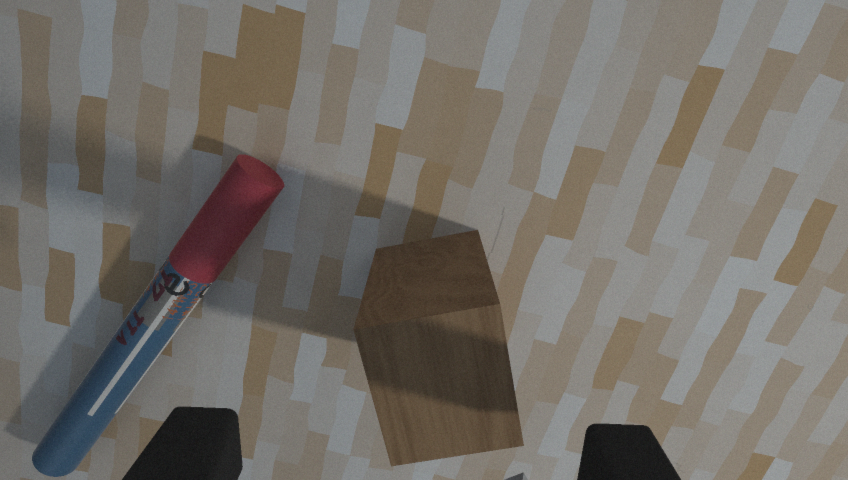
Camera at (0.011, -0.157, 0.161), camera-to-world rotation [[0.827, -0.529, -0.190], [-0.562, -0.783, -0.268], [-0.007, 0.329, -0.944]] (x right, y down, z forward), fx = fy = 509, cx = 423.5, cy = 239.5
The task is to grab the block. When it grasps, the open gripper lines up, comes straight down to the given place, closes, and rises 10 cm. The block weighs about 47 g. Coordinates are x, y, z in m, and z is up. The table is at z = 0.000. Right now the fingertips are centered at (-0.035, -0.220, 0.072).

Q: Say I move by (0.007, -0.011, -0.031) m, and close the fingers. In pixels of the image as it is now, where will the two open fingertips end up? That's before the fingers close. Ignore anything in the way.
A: (325, 378) and (590, 389)

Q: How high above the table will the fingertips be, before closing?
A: 0.041 m

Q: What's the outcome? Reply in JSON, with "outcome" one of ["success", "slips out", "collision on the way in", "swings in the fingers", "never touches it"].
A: {"outcome": "success"}
